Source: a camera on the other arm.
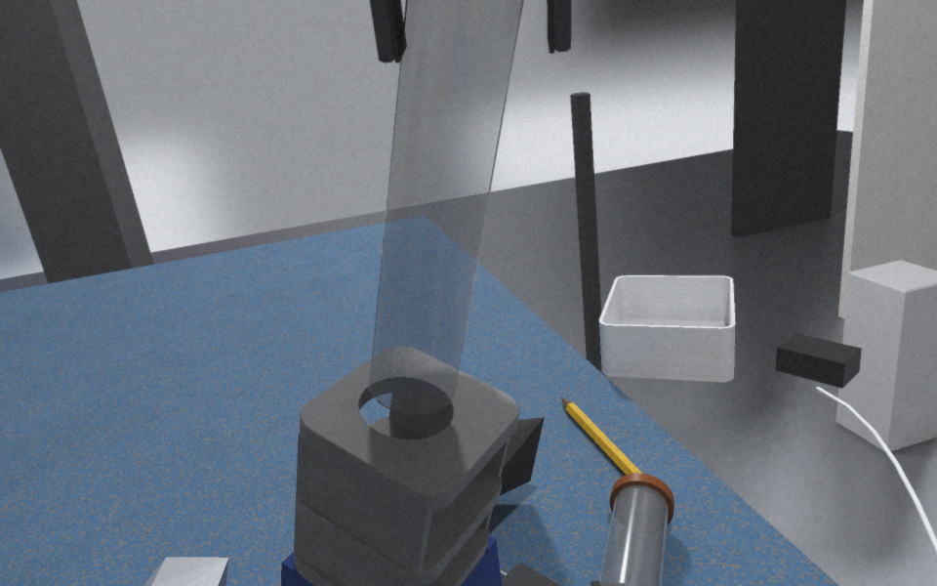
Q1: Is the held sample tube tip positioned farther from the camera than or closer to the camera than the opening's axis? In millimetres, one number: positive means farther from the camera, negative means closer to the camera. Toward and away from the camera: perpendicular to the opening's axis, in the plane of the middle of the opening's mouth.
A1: 0.7

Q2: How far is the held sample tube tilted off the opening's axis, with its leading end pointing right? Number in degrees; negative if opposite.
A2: 0

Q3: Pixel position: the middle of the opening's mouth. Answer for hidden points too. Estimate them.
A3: (406, 406)

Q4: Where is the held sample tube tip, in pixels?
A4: (412, 388)

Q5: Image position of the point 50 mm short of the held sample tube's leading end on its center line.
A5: (430, 255)

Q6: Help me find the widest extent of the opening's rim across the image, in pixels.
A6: 96 px

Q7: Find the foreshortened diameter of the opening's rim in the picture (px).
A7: 62 px

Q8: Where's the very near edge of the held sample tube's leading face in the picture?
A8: (408, 414)

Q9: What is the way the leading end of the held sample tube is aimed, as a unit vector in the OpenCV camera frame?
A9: [-0.15, 0.86, 0.49]

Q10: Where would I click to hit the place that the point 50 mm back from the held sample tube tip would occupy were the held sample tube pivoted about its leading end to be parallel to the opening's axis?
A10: (430, 255)

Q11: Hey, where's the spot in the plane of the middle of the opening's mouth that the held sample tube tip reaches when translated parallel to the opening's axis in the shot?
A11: (409, 405)
